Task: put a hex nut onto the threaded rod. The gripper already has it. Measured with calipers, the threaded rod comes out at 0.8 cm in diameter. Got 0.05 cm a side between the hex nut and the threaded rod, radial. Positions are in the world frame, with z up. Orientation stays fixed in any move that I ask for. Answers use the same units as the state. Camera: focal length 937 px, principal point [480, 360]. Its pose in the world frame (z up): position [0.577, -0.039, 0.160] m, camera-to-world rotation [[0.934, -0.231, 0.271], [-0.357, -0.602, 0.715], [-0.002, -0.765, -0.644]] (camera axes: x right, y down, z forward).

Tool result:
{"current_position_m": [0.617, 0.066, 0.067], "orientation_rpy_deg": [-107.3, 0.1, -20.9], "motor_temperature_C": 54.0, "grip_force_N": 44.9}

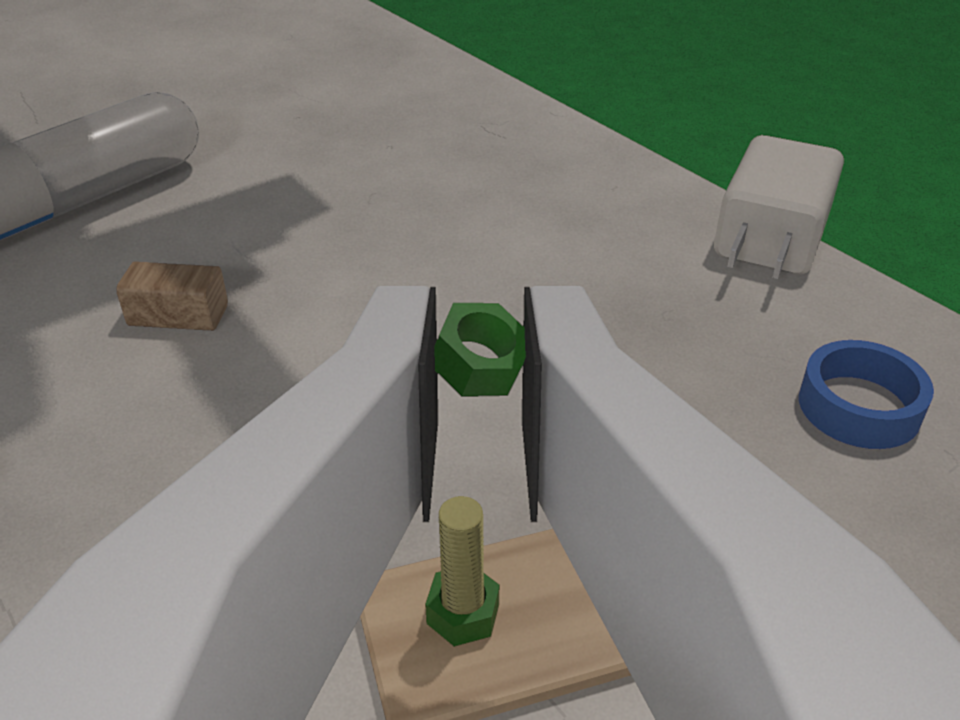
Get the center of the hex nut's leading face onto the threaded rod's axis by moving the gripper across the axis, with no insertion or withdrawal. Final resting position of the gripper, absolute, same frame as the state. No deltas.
[0.614, 0.066, 0.067]
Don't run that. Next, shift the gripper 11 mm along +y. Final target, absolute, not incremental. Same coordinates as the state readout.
[0.617, 0.077, 0.067]
